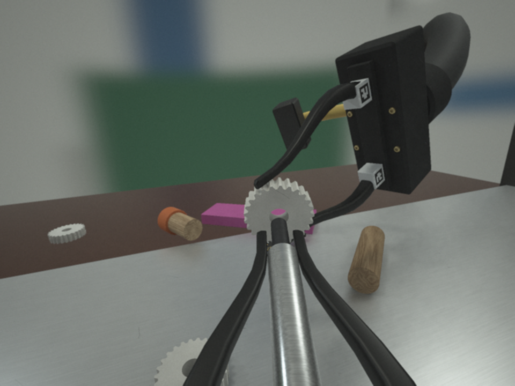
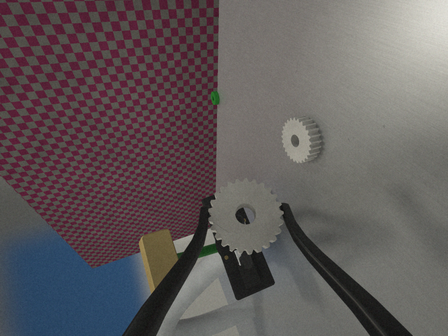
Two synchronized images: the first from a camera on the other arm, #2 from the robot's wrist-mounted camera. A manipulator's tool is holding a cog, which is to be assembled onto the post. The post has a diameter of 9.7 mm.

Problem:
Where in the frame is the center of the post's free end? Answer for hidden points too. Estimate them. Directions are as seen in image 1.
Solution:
[278, 223]

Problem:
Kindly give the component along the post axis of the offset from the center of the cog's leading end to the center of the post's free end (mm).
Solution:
12

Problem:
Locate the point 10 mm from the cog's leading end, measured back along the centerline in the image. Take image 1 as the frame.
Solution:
[277, 208]

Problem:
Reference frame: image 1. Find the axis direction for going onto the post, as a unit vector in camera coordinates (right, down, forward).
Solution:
[-0.01, 0.48, -0.88]

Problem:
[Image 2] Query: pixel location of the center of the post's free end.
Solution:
[237, 220]

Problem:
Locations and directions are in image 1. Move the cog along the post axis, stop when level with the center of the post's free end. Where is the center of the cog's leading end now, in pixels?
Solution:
[280, 228]

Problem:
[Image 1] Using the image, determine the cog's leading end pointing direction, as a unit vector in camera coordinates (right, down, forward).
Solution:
[-0.01, 0.48, -0.88]

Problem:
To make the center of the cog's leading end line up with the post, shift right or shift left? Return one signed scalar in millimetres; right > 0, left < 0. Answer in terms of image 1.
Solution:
-1

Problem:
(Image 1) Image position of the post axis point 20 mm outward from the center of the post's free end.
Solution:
[276, 205]

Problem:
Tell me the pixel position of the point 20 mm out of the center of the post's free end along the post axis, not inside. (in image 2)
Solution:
[238, 215]

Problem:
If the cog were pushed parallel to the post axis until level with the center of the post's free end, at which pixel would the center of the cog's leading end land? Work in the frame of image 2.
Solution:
[243, 220]

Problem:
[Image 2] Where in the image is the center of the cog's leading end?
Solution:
[244, 217]

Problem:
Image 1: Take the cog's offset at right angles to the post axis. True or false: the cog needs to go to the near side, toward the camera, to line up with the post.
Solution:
True

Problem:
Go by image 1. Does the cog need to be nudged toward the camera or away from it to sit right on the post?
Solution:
Toward it

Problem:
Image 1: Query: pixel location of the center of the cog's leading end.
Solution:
[278, 217]
